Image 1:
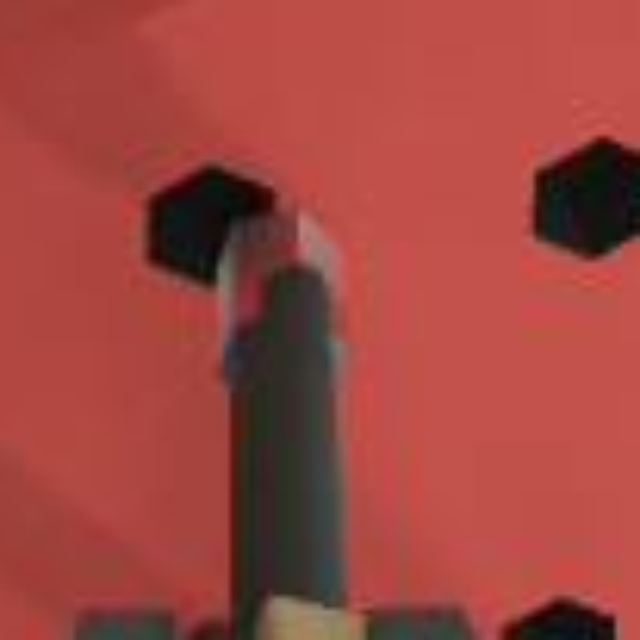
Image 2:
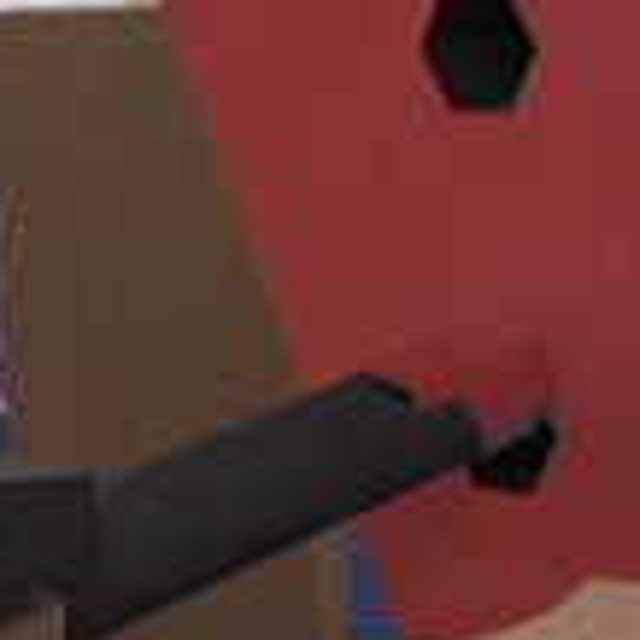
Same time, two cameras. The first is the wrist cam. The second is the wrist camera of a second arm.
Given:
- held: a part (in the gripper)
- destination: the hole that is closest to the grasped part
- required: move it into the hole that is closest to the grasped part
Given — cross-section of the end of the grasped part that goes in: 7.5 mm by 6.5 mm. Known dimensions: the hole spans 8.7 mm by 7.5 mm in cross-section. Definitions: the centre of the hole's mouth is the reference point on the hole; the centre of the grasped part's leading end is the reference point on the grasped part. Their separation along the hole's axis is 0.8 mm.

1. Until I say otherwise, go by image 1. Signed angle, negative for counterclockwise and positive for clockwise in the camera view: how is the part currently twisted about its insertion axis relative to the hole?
16°

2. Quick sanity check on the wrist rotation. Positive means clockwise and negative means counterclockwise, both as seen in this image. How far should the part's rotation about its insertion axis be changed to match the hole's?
-16°

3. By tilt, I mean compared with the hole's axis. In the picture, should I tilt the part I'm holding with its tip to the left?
Yes

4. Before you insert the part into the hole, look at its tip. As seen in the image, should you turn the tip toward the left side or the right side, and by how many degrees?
The left side, 6 degrees

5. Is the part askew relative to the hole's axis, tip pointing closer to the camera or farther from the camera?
farther

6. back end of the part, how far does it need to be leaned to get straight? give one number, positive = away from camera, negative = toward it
+4°

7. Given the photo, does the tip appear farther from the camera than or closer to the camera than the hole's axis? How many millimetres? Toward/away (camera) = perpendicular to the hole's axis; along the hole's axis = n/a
2.7 mm farther

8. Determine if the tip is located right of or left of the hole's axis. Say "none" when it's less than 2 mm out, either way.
right
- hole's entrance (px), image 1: (210, 227)
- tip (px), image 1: (279, 259)
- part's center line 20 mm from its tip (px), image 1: (284, 457)
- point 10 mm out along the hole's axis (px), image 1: (231, 326)
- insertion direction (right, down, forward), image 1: [-0.09, -0.59, 0.80]
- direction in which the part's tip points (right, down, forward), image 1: [0.04, -0.56, 0.83]
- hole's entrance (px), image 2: (499, 429)
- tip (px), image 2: (513, 370)
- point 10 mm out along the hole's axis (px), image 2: (387, 465)
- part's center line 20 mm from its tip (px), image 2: (266, 482)
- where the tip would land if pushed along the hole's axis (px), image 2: (522, 368)
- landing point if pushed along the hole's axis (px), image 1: (277, 251)

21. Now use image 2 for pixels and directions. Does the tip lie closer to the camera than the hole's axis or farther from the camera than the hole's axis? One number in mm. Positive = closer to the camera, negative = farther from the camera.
3.1

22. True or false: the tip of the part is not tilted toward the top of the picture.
False
